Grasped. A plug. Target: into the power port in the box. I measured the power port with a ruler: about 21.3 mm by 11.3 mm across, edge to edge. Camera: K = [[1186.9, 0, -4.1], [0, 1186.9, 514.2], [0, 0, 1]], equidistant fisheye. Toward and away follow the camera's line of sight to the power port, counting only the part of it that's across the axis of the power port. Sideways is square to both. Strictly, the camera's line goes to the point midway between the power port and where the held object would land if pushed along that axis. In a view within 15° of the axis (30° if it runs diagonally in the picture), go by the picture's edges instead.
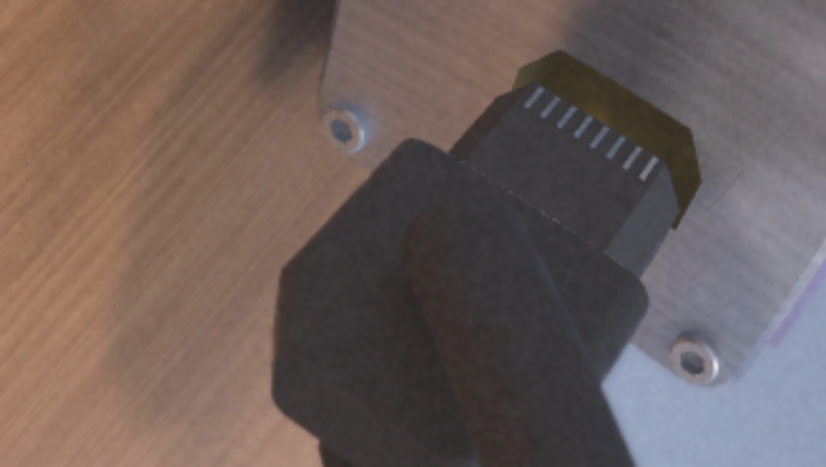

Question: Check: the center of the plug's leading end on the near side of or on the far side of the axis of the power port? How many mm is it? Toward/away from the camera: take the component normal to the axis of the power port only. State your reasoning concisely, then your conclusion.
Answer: Tip at (586, 157), power port at (606, 131)
Gap along the axis ≈ 4.3 mm
Pushed straight in, it lands at (602, 139)
Its miss has a component of 8.5 px to the far side
Scale that way ≈ 7.98 px/mm
Offset = 8.5 / 7.98 = 1.1 mm
Answer: 1.1 mm to the far side

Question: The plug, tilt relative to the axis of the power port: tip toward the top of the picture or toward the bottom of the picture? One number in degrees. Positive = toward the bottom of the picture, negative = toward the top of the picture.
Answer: -3

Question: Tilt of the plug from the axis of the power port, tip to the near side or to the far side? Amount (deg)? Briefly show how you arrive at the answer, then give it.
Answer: If it were straight, the plug would be seen about 36° from end-on
It's seen about 45° from end-on
Its tail end leans 45 - 36 = 9° to the far side, so its tip points to the near side
Answer: 9° to the near side

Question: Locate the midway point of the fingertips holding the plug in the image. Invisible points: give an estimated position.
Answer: (409, 333)

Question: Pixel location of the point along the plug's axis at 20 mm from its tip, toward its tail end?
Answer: (488, 282)

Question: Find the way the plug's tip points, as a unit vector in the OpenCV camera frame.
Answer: [0.68, -0.70, 0.23]

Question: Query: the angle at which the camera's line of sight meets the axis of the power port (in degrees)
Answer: 34

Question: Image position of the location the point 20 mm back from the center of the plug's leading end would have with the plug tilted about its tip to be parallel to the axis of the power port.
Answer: (496, 256)
